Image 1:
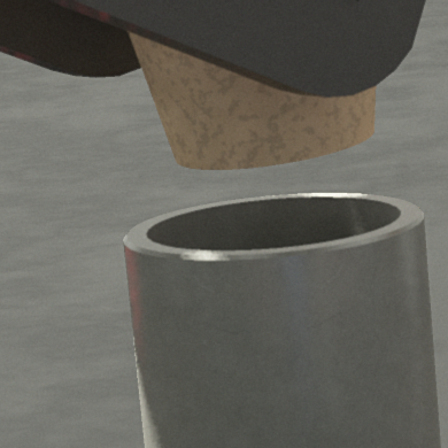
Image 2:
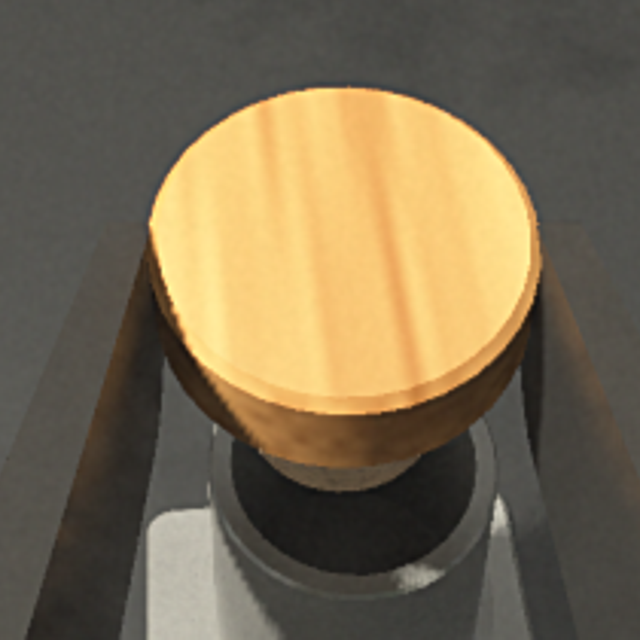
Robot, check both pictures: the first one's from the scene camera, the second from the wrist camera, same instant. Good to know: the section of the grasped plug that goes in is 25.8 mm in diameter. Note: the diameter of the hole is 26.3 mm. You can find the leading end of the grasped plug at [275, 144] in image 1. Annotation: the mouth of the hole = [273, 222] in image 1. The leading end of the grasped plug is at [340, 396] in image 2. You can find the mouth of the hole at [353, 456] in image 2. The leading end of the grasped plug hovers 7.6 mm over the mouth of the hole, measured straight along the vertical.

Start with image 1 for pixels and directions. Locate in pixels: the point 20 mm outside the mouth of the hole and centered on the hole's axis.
[256, 28]
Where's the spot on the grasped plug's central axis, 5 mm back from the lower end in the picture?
[267, 97]
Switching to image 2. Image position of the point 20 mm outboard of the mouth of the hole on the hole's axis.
[359, 340]
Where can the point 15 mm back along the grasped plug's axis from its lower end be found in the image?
[342, 315]
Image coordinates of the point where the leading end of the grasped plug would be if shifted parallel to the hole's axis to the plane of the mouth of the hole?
[339, 439]
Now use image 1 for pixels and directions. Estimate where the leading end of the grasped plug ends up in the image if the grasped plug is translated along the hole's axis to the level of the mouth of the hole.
[281, 217]
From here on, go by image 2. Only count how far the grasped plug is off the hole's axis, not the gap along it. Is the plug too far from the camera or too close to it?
Too far from the camera, by 2 mm.
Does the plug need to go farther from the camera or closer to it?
Closer to the camera, by 2 mm.
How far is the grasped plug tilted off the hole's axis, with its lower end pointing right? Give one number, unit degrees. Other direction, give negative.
0.6
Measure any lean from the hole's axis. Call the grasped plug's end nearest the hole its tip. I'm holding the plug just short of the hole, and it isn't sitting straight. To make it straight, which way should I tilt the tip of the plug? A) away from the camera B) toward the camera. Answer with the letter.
B
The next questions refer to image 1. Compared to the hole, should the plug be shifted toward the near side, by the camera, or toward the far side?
Toward the near side, 2 mm.
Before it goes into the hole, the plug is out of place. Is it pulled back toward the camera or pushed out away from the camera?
Pushed out
